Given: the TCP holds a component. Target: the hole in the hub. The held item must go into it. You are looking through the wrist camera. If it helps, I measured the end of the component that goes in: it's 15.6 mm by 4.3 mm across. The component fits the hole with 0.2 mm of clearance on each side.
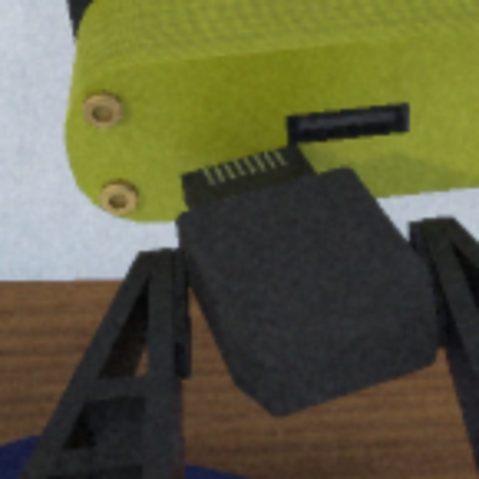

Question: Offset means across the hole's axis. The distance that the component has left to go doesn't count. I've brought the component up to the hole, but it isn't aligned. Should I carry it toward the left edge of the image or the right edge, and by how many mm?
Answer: The right edge, 14.7 mm
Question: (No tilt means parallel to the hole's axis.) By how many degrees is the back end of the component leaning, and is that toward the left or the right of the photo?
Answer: 15°, toward the right.
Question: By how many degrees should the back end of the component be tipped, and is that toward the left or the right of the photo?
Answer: 15°, toward the left.
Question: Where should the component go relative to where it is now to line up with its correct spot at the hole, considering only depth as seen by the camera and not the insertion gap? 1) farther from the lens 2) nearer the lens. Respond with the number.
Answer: 2
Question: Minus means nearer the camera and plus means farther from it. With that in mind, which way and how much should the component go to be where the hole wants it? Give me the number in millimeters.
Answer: -2.7 mm
